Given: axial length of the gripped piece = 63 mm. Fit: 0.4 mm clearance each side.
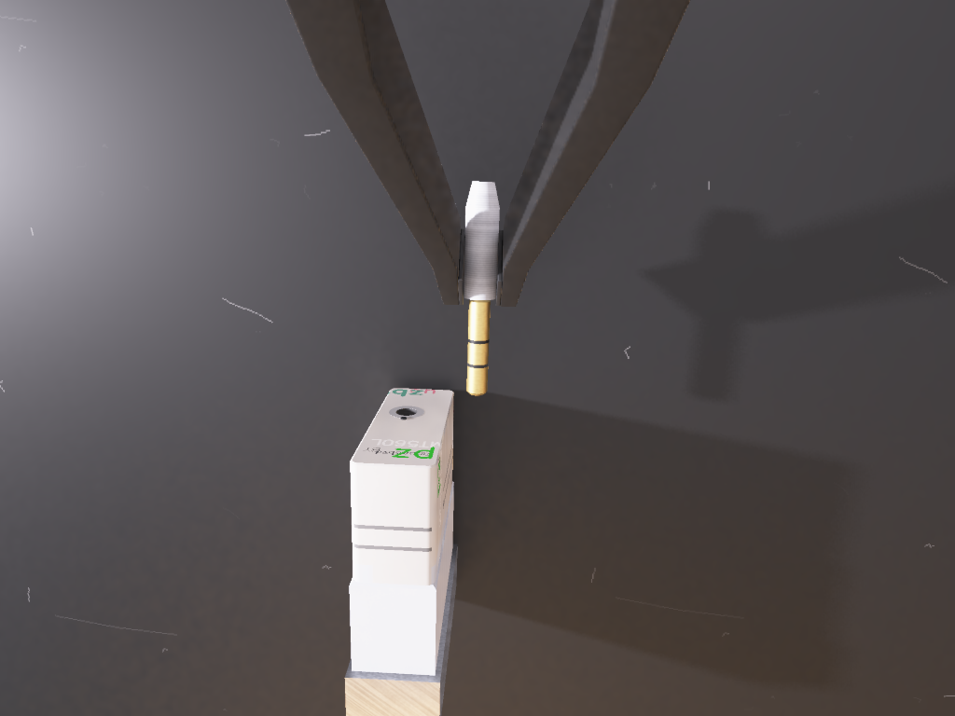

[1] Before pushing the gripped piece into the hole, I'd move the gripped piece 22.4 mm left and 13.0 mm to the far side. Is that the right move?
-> Yes. It's already straight, so go ahead.
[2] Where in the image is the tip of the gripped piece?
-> (476, 393)
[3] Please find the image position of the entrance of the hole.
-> (406, 412)
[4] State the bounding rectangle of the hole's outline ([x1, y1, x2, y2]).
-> [395, 408, 417, 415]
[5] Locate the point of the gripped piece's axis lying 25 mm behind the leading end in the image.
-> (479, 314)
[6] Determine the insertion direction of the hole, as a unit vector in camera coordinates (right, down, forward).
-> [-0.03, 0.96, 0.26]
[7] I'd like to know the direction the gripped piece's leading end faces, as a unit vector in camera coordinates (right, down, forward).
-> [-0.03, 0.96, 0.26]
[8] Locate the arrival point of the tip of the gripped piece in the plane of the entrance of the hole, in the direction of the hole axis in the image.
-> (475, 427)
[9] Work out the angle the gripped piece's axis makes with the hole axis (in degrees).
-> 0.0°
